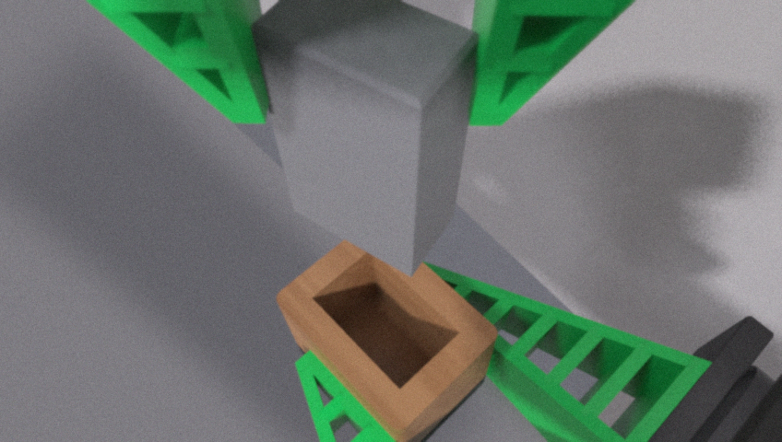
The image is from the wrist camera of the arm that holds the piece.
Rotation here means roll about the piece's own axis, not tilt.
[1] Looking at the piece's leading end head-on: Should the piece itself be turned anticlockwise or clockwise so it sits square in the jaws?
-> clockwise
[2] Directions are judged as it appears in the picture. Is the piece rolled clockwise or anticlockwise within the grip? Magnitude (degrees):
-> clockwise, 32°
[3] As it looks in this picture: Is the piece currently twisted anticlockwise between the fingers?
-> no
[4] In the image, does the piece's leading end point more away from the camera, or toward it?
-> away
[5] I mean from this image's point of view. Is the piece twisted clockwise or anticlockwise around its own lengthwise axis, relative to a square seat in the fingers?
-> clockwise
